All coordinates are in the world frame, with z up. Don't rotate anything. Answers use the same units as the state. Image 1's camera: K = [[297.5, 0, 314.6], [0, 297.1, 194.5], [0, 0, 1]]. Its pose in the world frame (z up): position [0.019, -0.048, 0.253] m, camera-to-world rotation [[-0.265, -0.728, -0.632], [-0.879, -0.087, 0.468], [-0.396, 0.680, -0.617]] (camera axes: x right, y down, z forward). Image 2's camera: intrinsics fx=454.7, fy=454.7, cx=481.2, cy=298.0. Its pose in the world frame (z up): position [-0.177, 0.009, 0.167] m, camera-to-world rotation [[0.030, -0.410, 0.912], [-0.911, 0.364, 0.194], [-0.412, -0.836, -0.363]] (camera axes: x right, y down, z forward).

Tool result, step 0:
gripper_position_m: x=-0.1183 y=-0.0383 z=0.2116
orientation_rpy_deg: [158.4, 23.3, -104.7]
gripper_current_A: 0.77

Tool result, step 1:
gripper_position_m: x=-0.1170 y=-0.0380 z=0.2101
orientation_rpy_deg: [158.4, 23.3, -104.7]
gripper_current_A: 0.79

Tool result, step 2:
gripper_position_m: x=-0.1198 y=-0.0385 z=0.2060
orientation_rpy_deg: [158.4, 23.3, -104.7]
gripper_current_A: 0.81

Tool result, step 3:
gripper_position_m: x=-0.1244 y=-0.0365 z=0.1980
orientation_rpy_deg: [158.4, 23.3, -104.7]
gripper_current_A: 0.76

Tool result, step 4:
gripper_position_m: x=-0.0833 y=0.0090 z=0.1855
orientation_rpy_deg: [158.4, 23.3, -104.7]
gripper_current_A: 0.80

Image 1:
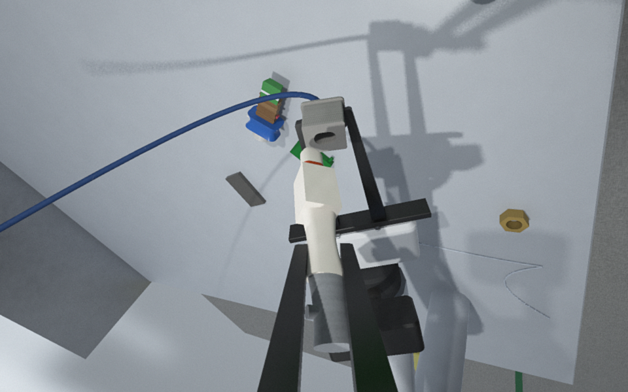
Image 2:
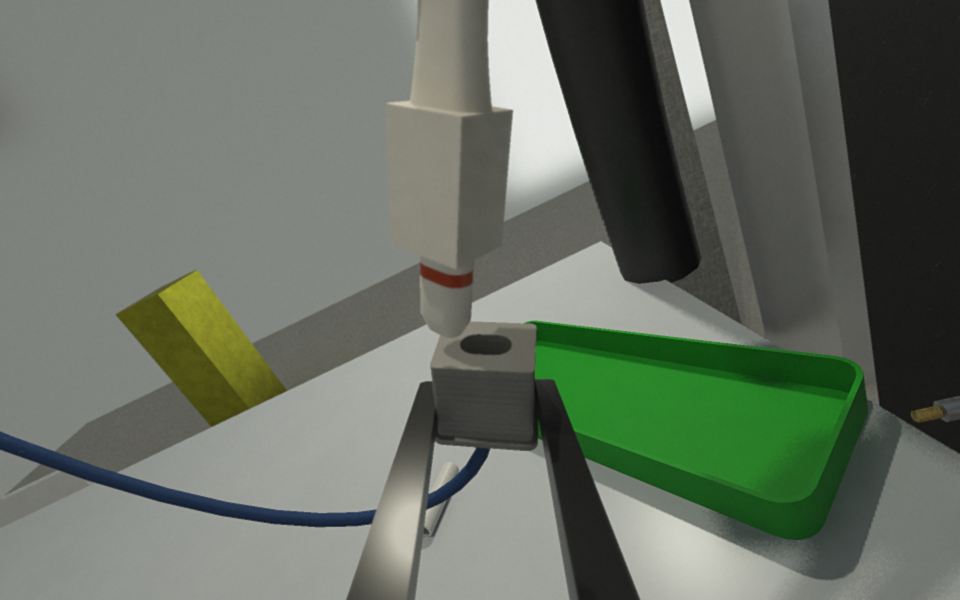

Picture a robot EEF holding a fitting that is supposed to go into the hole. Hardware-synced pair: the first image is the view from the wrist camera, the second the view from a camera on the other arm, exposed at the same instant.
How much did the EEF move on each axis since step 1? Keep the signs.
x=0.0337 y=0.0470 z=-0.0246
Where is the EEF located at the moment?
x=-0.0833 y=0.0090 z=0.1855
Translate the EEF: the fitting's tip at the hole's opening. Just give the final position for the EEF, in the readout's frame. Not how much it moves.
x=-0.0801 y=0.0023 z=0.1757
